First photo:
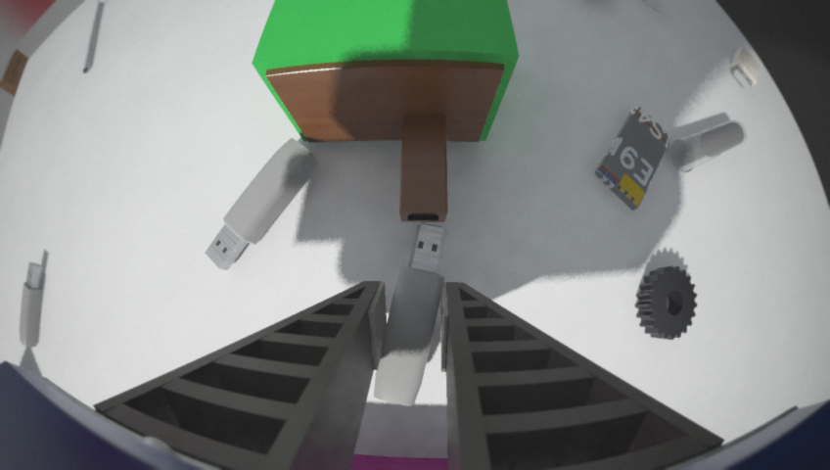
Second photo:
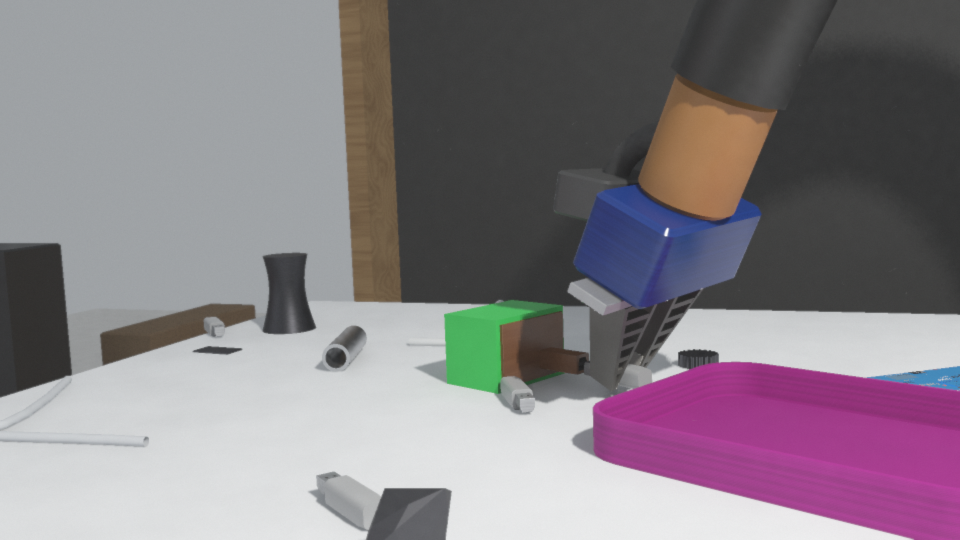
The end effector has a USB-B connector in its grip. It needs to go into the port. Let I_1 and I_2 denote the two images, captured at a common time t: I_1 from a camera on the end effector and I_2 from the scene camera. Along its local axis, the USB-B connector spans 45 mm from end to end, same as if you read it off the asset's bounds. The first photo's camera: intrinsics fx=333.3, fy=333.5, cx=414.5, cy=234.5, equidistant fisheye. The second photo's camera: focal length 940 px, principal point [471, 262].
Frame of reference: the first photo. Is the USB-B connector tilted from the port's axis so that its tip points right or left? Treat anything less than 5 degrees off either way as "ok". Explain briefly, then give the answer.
Tip at [432, 228]
30 mm back along its center line: [407, 341]
If it were straight, that would be at [431, 343]
The difference has a component of 23.4 px left
At about 3.94 px/mm, that's 23.4 / 3.94 = 5.9 mm
Its tail end leans asin(5.9 / 30) = 11° that way, so its tip points right
Answer: right
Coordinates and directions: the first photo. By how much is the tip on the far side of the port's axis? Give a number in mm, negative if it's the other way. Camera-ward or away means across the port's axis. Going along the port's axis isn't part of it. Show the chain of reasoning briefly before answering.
The first photo: tip at [432, 228], port at [423, 217]
The second photo: tip at [588, 367], port at [582, 363]
Let g be the gap along the axis, d the offset away from the first photo's camera, and s the offset to the right in the first photo
s ≈ 2.4 mm
In the first photo it looks 2.9 mm out along the axis: 0.97 g + 0.25 d = 2.9
In the second photo it looks 1.4 mm across the axis (down is positive): 0.95 d - 0.3 s = 1.4
Solving: g = 2.4 mm, d = 2.2 mm
Answer: 2.2
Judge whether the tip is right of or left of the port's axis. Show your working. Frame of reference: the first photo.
Tip at [432, 228], port at [423, 217]
Gap along the axis ≈ 2.4 mm
Pushed straight in, it lands at [432, 219]
Its miss has a component of 9.0 px right
Scale that way ≈ 3.82 px/mm
Offset = 9.0 / 3.82 = 2.4 mm
Answer: right
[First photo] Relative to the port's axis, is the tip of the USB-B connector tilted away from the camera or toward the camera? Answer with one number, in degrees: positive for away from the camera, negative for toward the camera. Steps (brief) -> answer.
If it were straight, the USB-B connector would be seen about 78° from end-on
It's seen about 76° from end-on
Its tail end leans 78 - 76 = 2° toward the camera, so its tip points away from the camera
Answer: 2
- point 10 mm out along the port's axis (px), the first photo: [422, 255]
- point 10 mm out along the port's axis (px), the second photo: [596, 365]
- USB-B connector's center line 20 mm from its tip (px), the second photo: [612, 372]
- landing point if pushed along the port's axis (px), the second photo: [585, 366]
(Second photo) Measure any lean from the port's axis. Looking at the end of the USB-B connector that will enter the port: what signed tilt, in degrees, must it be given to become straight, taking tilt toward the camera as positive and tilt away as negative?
11°
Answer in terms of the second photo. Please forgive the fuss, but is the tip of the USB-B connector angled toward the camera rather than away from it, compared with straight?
No
